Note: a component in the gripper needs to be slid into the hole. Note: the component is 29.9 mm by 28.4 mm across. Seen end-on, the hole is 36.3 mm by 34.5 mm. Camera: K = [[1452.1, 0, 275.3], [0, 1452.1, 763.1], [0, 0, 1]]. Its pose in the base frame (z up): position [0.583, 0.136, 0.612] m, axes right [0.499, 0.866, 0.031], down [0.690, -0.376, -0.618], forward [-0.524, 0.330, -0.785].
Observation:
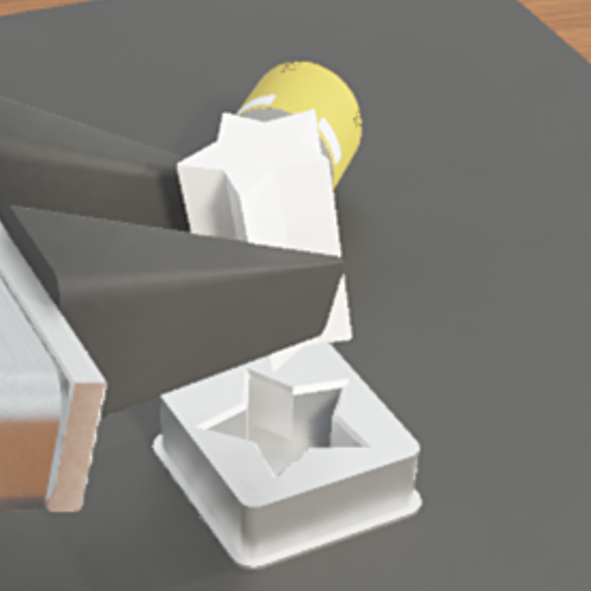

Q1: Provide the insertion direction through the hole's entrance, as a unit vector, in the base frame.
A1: [0.00, 0.00, -1.00]

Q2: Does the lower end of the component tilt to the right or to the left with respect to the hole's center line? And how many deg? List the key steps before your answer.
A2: Lower end at (286, 324)
30 mm back along its center line: (265, 199)
If it were straight, that would be at (292, 195)
The difference has a component of 26.6 px to the left
At about 5.0 px/mm, that's 26.6 / 5.0 = 5.3 mm
Its top leans asin(5.3 / 30) = 10° that way, so its lower end points to the right
Answer: right, 10 degrees

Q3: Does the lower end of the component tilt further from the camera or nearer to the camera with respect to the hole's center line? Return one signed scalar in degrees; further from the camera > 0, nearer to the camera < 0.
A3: 2

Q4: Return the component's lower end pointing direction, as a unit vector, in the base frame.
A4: [0.06, 0.17, -0.98]

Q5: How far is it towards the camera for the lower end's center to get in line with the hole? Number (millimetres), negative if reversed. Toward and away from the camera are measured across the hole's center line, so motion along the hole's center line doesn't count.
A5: 2.4

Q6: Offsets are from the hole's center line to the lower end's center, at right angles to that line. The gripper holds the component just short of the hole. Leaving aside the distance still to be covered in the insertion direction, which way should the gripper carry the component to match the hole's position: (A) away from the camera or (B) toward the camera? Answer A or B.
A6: B

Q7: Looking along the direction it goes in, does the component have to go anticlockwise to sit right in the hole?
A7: Yes

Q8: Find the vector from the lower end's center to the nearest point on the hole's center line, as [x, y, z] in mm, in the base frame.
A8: [2.6, -0.3, 0.0]
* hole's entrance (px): (287, 418)
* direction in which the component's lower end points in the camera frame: [0.15, 0.59, 0.80]
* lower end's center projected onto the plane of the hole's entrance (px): (283, 411)
